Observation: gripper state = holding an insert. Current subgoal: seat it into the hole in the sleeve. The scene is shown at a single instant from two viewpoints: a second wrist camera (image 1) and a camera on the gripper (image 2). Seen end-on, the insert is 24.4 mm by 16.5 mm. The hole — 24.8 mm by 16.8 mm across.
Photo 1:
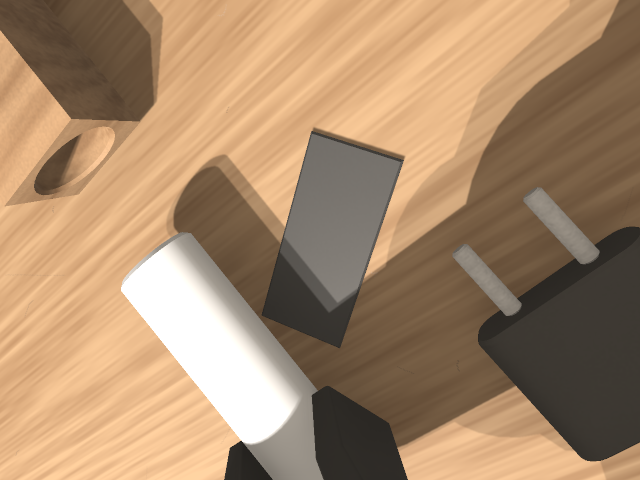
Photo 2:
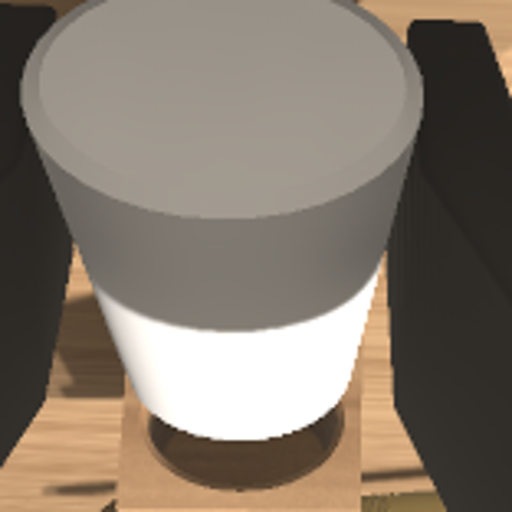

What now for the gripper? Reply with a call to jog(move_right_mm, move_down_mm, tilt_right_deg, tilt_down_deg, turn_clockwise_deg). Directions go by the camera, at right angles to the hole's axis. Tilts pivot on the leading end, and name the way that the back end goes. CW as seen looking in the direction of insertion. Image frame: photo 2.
jog(0.0, 0.1, 0, 0, 0)
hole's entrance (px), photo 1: (75, 162)
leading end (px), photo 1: (153, 258)
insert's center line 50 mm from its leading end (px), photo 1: (278, 413)
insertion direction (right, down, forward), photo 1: [-0.63, -0.78, 0.01]
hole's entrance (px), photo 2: (242, 418)
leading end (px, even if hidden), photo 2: (240, 366)
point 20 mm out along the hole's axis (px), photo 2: (241, 387)
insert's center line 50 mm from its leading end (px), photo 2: (232, 234)
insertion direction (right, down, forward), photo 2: [-0.08, 0.40, 0.91]
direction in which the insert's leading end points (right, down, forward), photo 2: [-0.08, 0.40, 0.91]
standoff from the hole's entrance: 31.3 mm
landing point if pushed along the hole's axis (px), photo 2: (242, 417)
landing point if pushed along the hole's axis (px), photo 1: (75, 162)

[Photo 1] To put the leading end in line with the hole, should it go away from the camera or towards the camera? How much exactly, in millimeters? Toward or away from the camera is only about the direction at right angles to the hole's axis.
towards, 0.1 mm
